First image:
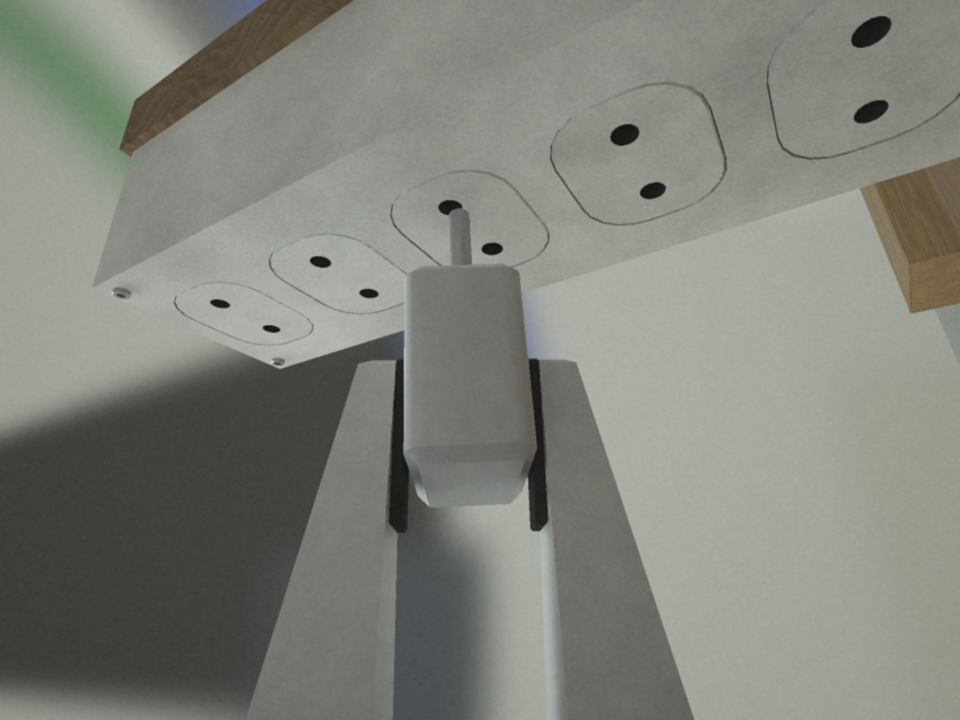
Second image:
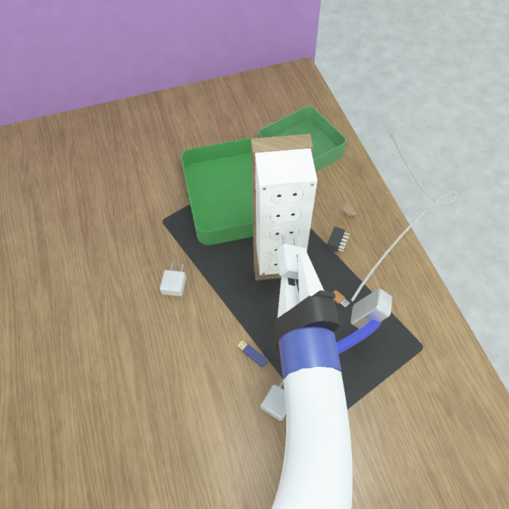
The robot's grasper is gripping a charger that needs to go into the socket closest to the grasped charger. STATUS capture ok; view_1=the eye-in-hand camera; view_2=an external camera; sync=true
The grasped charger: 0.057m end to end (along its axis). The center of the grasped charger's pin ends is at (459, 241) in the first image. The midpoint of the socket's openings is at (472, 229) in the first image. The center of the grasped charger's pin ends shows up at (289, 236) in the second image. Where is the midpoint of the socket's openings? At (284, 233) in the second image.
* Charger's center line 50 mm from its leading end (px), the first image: (469, 451)
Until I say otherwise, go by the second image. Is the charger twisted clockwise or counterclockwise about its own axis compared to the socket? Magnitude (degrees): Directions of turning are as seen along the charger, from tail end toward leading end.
Clockwise, 32°
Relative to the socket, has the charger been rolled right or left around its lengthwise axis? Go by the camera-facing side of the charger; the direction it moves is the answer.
Right
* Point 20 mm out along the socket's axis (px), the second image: (286, 245)
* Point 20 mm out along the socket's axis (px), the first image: (472, 301)
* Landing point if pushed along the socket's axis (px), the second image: (288, 232)
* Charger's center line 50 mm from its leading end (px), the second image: (294, 270)
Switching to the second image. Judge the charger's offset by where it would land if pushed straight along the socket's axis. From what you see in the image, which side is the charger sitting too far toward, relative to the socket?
The right
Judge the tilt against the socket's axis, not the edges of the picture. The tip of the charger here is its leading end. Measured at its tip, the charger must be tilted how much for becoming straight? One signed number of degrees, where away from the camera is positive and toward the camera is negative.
+3°
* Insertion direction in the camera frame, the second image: [-0.10, -0.85, 0.52]
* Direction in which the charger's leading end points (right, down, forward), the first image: [-0.05, -0.90, 0.44]
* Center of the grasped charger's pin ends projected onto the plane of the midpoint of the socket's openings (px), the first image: (459, 217)
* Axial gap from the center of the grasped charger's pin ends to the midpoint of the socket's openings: 6.7 mm
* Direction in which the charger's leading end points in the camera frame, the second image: [-0.10, -0.87, 0.48]
